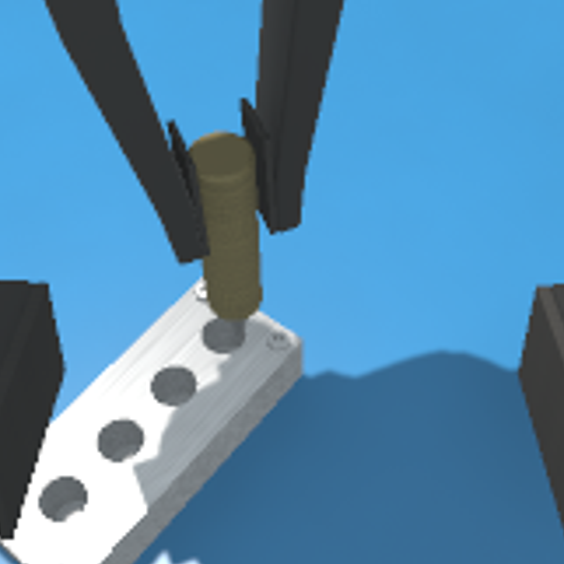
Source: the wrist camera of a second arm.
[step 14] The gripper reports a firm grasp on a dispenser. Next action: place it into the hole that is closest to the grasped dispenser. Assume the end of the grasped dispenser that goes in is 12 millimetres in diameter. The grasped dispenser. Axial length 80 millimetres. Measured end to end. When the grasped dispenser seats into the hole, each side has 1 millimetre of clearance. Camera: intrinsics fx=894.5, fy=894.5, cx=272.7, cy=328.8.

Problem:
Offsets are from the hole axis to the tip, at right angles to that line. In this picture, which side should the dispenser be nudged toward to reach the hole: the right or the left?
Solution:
It should be nudged toward the left.
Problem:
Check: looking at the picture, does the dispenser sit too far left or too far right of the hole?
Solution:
Too far right
